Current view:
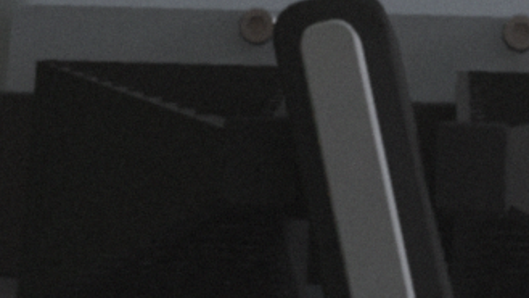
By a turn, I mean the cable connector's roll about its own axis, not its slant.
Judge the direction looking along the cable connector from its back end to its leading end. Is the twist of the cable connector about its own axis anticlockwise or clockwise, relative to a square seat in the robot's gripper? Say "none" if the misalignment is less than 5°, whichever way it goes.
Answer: clockwise

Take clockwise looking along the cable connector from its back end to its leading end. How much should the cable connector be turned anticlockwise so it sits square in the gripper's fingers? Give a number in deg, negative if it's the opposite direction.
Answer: +14

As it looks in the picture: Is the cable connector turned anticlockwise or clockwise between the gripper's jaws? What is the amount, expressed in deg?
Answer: anticlockwise, 14°

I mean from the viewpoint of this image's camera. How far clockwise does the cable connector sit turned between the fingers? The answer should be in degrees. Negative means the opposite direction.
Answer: -14

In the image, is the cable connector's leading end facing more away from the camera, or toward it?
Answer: toward
